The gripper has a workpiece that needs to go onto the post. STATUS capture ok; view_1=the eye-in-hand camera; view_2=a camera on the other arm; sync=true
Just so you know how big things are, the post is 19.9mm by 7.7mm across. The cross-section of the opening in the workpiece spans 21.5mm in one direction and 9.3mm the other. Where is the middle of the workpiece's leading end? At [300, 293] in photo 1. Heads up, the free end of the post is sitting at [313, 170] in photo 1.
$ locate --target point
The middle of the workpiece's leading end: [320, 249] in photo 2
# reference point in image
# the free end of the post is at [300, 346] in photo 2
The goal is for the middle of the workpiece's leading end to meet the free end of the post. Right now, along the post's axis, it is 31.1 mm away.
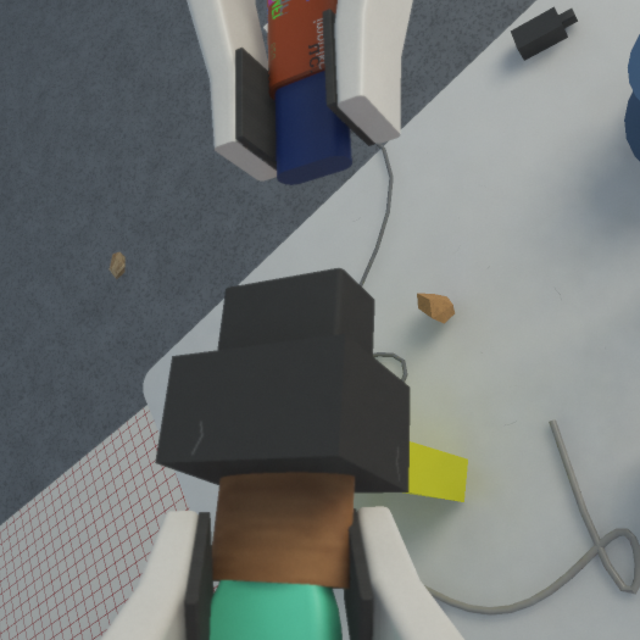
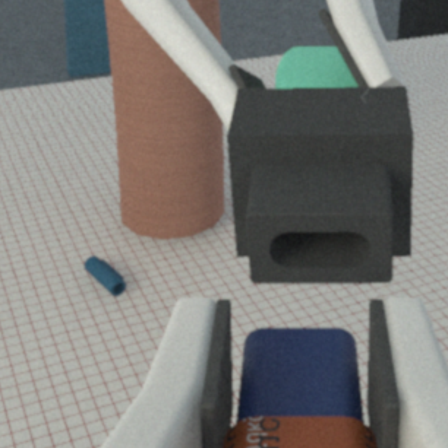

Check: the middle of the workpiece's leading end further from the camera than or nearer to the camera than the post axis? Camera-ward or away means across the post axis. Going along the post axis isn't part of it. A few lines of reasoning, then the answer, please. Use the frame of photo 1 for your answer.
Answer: Photo 1: leading end at [300, 293], post at [313, 170]
Photo 2: leading end at [320, 249], post at [300, 346]
Let g be the gap along the axis, d the offset away from photo 1's camera, and s the offset to the right in photo 1
s ≈ -4.3 mm
In photo 1 it looks 27.8 mm out along the axis: 0.88 g + 0.48 d + 0.01 s = 27.8
In photo 2 it looks 19.1 mm out along the axis: 0.58 g - 0.71 d - 0.4 s = 19.1
Solving: g = 31.1 mm, d = 0.9 mm
Final answer: Further

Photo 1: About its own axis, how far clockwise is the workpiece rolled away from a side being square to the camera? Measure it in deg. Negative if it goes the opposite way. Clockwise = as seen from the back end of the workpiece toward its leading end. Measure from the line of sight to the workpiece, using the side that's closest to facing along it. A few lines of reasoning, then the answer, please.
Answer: Across its leading end, its midline runs from [244, 302] to [360, 284]
Square to the camera, that would run from [234, 288] to [366, 299]
So it's rolled about 31° anticlockwise
Final answer: -31

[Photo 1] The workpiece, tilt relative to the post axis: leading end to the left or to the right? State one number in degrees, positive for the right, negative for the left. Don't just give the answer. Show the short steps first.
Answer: Leading end at [300, 293]
50 mm back along its center line: [280, 518]
If it were straight, that would be at [307, 521]
The difference has a component of 25.3 px to the left
At about 4.89 px/mm, that's 25.3 / 4.89 = 5.2 mm
Its back end leans asin(5.2 / 50) = 6° that way, so its leading end points to the right
Final answer: 6

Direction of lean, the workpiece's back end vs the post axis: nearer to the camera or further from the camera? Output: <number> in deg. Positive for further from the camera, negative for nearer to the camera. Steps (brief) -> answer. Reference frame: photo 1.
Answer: If it were straight, the workpiece would be seen about 71° from end-on
It's seen about 65° from end-on
Its back end leans 71 - 65 = 6° nearer to the camera, so its leading end points further from the camera
Final answer: -6

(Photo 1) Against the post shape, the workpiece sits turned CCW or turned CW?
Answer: CW

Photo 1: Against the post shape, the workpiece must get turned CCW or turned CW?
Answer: CCW

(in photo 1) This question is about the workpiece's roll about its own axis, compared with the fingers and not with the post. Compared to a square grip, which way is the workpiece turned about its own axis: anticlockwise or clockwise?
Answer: Anticlockwise
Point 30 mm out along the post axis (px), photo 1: [318, 287]
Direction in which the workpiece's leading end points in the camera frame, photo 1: [0.08, -0.90, 0.42]
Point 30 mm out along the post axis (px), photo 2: [300, 258]
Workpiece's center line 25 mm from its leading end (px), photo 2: [322, 183]
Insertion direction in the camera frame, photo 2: [0.00, 0.28, -0.96]
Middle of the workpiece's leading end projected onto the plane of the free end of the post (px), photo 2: [323, 339]
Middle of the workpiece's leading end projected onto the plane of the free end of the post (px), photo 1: [296, 173]
